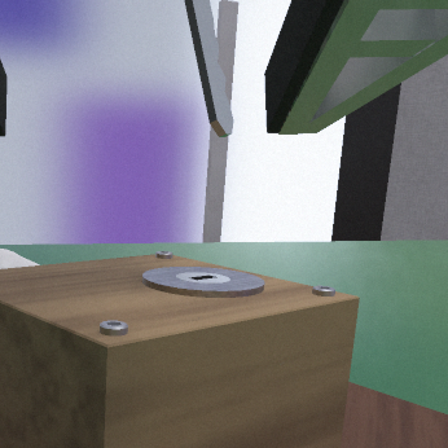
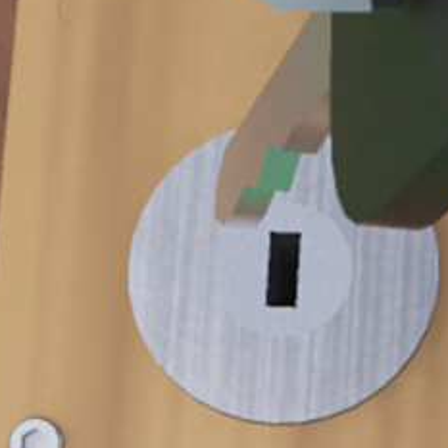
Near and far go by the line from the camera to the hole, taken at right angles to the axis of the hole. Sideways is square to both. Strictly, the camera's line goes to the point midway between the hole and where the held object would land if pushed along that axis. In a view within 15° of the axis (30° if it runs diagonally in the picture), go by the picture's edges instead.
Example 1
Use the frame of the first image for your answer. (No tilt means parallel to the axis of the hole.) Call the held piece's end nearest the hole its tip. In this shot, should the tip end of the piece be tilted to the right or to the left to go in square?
It should be tilted to the left.

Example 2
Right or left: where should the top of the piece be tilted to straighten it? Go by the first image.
right

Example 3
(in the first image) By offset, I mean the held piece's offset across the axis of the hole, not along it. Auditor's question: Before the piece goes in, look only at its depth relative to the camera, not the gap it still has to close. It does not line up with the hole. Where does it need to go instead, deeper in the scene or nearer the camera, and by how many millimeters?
Nearer the camera, 3.0 mm

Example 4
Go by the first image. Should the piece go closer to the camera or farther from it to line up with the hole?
Closer

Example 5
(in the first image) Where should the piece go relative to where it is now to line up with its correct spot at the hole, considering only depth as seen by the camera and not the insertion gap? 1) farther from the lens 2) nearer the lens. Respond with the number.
2

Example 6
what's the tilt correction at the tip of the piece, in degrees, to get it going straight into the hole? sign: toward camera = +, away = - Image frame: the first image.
-13°

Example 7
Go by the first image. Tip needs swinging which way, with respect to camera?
Away from the camera.

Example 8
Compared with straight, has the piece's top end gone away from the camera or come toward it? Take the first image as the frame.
Away

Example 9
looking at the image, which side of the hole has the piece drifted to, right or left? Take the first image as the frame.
right

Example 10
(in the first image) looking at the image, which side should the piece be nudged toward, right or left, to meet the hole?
left

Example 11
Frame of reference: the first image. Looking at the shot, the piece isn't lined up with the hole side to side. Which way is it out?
Right
